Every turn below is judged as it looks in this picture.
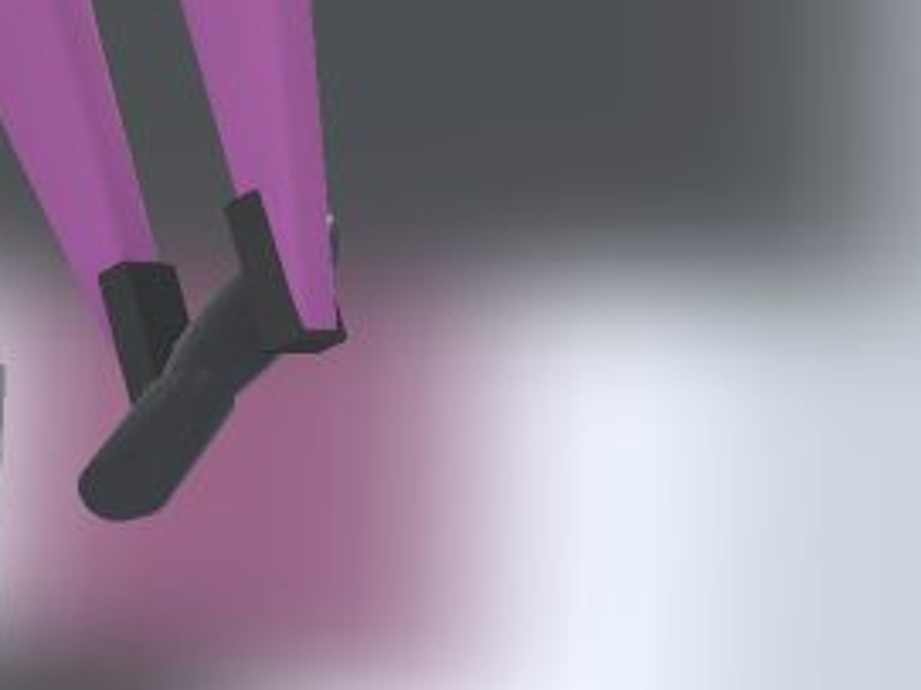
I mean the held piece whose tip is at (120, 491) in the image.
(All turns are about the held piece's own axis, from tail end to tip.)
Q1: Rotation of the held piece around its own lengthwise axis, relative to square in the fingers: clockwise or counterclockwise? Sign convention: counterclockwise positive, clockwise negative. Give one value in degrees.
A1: -6
